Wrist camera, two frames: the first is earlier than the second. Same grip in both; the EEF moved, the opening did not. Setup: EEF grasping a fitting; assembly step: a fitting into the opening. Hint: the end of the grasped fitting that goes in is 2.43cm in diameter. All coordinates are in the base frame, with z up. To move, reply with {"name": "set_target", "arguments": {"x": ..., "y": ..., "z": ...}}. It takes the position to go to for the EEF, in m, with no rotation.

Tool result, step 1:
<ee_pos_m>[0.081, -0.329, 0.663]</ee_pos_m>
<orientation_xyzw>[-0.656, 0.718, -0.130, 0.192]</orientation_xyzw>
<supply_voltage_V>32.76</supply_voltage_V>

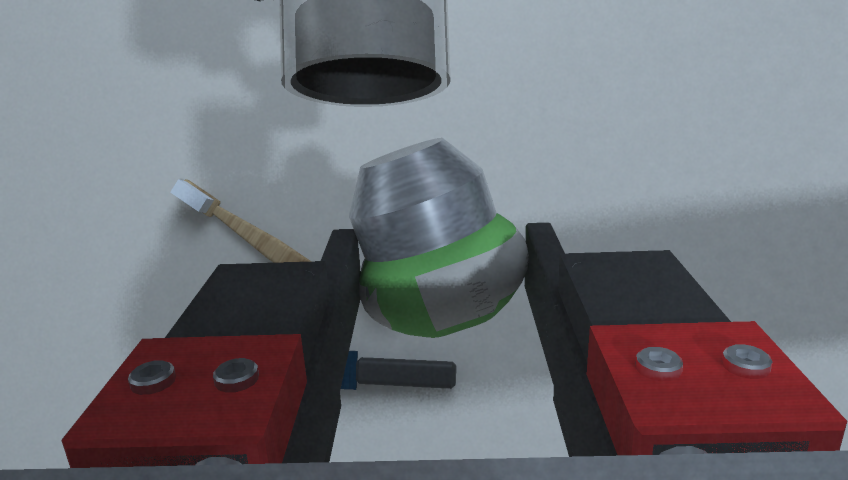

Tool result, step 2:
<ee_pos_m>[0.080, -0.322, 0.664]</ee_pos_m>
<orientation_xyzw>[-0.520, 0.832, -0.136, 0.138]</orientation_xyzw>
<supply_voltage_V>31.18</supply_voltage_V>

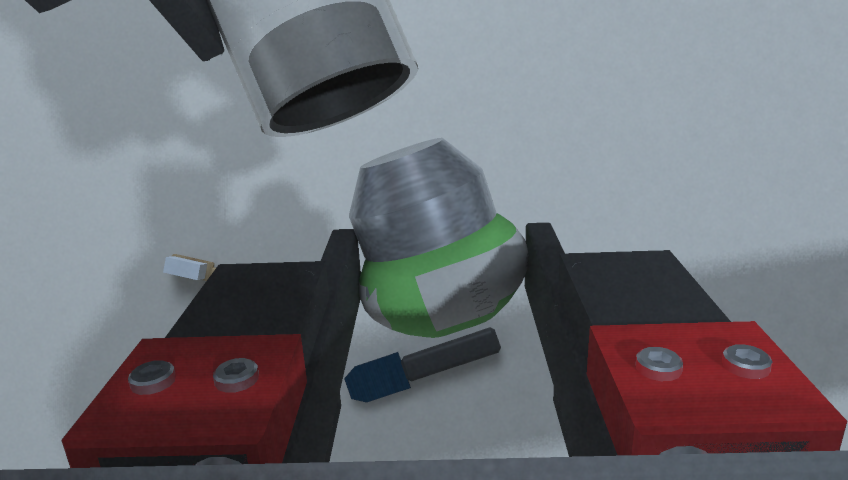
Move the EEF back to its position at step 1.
{"name": "set_target", "arguments": {"x": 0.081, "y": -0.329, "z": 0.663}}
